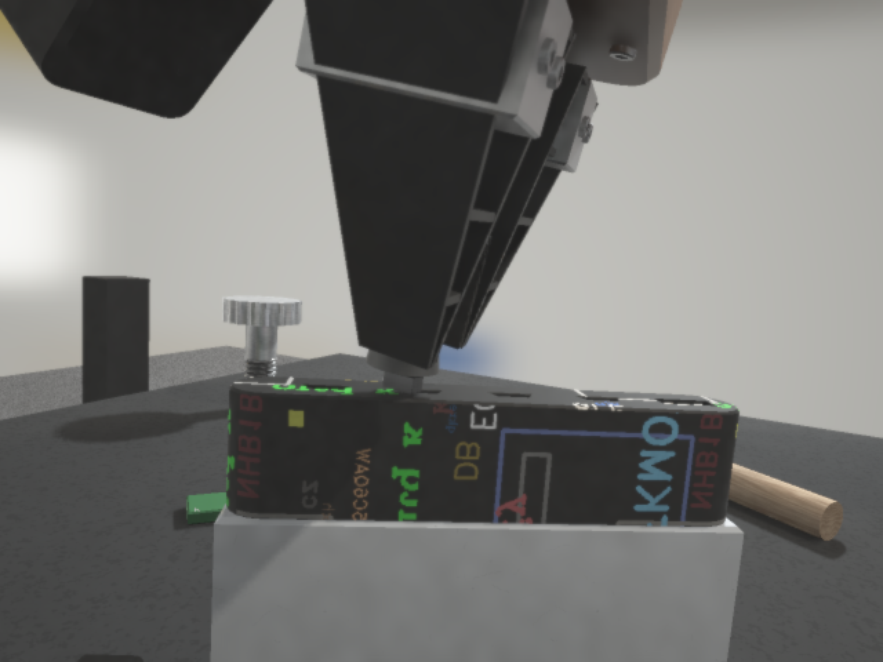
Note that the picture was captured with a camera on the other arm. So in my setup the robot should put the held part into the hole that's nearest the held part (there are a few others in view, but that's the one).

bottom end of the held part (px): x=399, y=388
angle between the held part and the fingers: 6°
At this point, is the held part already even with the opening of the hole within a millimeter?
yes
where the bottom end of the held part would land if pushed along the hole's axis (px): x=398, y=392
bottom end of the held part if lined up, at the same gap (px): x=420, y=387
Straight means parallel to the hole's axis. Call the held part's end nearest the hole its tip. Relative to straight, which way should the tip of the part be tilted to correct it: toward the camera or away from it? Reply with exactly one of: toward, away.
toward
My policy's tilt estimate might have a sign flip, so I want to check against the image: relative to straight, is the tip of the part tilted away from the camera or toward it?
The tip is tilted away from the camera.
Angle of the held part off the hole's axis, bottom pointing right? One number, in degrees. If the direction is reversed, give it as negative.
-5
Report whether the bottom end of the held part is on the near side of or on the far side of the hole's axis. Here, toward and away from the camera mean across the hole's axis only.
near side
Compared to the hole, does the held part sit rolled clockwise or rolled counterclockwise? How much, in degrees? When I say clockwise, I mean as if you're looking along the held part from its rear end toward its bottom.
25° clockwise
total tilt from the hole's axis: 7°
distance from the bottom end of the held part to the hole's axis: 4.9 mm
